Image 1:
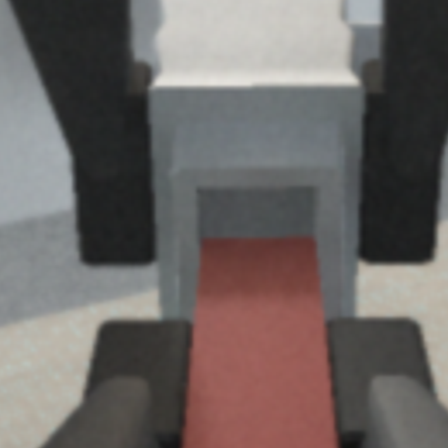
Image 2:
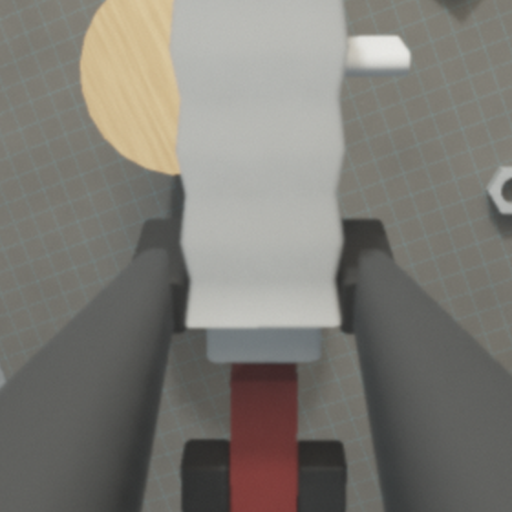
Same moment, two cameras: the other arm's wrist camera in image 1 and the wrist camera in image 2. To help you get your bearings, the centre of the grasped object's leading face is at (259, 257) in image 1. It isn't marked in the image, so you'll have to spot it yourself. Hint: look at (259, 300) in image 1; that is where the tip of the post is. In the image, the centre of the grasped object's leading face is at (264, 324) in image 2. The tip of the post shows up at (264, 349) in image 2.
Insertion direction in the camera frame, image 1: [0.00, 0.42, -0.91]
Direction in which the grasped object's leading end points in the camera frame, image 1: [0.02, 0.57, -0.82]
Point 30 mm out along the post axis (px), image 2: (264, 170)
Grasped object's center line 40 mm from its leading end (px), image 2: (260, 78)
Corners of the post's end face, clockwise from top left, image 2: (243, 335), (284, 335), (286, 365), (241, 365)
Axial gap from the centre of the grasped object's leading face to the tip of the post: 5.5 mm
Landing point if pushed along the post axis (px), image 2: (264, 355)
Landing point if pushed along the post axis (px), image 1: (259, 279)
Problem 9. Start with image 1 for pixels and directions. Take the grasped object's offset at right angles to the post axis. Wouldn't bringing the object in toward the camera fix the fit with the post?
No
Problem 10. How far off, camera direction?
2.2 mm too close to the camera.
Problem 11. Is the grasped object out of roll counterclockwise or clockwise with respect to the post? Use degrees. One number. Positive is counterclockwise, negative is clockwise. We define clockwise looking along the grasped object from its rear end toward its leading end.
0
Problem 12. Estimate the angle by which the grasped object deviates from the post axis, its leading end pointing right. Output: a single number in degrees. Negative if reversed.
+1
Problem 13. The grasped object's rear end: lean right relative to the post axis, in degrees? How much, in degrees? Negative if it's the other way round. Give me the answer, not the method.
-1
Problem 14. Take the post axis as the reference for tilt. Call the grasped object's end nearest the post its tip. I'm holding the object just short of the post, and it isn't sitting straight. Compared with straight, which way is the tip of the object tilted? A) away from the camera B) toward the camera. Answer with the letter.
A
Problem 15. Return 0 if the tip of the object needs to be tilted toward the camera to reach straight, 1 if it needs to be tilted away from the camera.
0
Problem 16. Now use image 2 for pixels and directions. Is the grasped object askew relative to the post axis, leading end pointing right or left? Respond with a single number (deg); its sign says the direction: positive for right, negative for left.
+1
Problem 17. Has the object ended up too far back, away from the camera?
No
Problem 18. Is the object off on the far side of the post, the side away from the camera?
No
